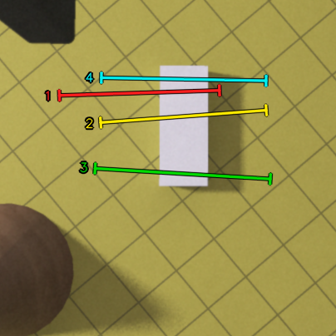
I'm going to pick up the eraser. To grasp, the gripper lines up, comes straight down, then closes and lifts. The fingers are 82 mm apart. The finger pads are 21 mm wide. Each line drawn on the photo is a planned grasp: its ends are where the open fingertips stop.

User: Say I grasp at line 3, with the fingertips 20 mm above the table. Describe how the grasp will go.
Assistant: The fingers miss it, and close on air.
